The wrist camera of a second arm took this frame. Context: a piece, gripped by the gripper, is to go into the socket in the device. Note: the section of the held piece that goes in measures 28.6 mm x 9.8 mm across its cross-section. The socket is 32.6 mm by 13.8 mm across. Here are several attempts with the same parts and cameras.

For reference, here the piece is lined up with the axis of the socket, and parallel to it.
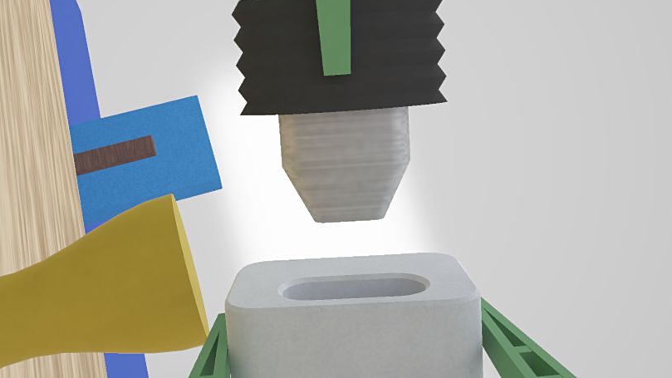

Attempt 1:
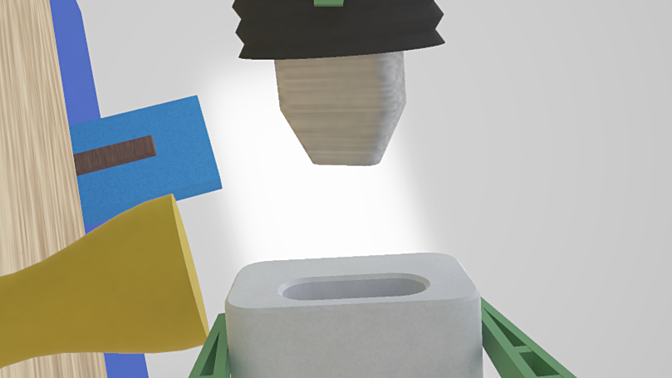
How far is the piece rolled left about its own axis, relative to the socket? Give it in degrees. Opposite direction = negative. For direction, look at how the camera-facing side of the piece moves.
+21.9
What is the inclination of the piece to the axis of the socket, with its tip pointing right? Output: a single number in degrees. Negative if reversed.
+1.6
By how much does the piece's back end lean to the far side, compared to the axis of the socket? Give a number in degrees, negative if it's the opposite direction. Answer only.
-8.8
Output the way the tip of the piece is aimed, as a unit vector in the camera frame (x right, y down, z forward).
[0.11, 0.96, 0.27]
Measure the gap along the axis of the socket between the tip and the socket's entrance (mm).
29 mm

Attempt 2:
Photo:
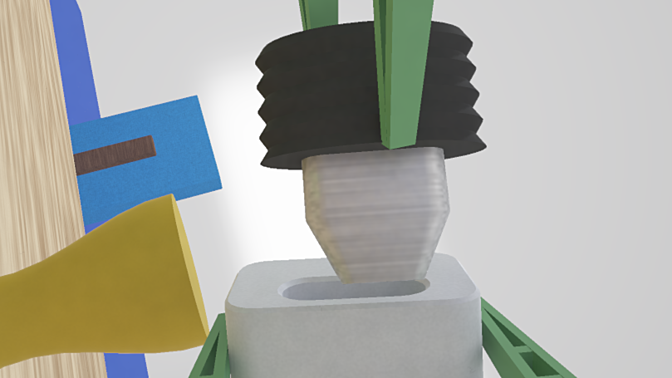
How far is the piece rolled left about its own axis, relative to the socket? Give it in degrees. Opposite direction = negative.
+0.1
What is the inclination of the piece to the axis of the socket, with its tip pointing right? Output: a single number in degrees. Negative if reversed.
+1.6
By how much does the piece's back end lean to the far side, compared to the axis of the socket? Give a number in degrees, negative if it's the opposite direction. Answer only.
+20.0
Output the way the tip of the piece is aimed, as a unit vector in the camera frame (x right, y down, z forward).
[0.06, 0.97, -0.23]
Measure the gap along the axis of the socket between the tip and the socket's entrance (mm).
8 mm

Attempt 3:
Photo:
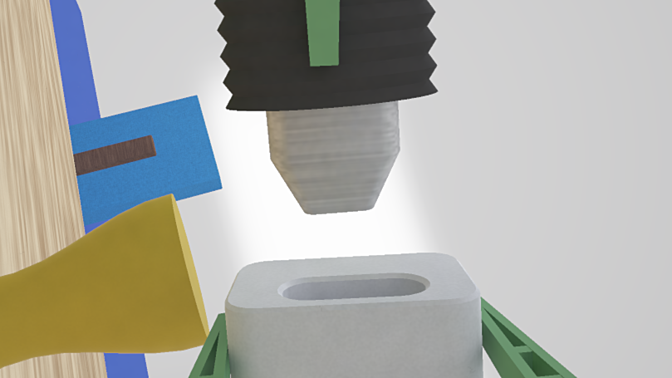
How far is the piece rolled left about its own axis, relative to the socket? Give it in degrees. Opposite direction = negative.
-2.7
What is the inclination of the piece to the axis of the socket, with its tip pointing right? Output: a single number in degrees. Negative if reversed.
+0.4
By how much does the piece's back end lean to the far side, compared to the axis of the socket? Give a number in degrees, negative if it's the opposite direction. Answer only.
-6.4
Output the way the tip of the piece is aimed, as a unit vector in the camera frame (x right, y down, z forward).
[0.08, 0.97, 0.23]
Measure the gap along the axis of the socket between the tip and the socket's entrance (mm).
18 mm
